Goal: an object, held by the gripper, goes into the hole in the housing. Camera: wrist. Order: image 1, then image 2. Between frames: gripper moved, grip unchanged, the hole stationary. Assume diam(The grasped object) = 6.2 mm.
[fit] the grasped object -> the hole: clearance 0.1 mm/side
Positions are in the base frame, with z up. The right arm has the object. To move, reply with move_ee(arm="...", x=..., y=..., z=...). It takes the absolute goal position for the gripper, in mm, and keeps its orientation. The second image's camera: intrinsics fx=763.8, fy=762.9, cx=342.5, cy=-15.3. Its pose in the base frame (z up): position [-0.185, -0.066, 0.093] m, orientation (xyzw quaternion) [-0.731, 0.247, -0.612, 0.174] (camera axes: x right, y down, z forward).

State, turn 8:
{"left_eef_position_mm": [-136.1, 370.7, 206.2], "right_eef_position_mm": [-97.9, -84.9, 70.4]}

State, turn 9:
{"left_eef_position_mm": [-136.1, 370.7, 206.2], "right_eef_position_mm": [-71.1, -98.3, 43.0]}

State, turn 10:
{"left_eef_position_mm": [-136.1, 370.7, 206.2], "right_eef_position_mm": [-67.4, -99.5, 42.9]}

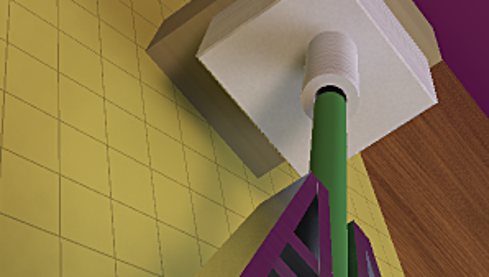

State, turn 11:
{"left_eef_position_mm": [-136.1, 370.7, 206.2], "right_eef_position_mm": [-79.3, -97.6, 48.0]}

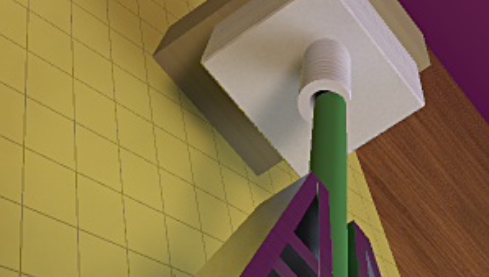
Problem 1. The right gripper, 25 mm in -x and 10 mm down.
move_ee(arm="right", x=-104.3, y=-97.6, z=38.0)
